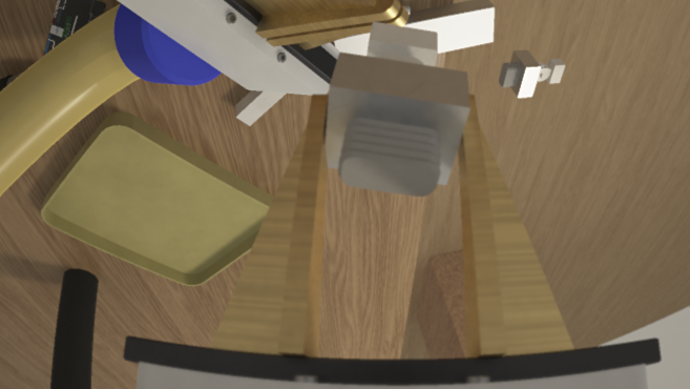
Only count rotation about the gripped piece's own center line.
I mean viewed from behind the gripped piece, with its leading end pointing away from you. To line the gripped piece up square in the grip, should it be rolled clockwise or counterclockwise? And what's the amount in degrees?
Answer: 8° counterclockwise

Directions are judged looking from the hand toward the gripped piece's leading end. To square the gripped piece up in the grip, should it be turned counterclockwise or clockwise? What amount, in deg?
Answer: 8° counterclockwise
